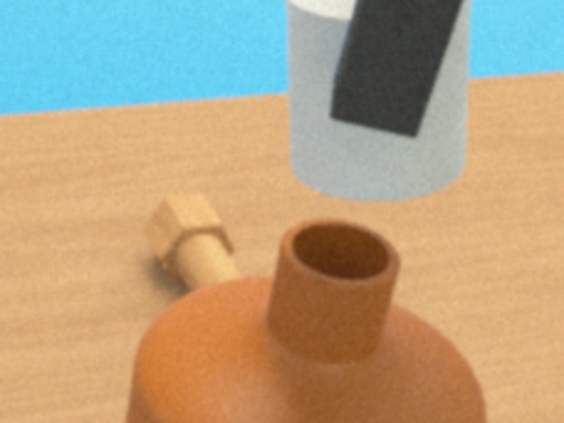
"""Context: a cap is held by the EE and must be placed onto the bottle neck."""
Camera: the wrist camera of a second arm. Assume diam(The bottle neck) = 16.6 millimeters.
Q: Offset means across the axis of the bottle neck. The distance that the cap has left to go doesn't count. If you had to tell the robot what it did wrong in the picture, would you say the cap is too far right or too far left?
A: I'd say it's too far right.
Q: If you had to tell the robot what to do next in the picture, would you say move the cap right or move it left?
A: I'd say move it left.
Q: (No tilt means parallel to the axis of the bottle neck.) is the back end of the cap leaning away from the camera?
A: yes
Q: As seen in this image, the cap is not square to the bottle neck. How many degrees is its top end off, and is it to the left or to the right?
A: 11 degrees, to the left
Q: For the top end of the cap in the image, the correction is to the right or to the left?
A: right
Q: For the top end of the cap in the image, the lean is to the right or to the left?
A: left
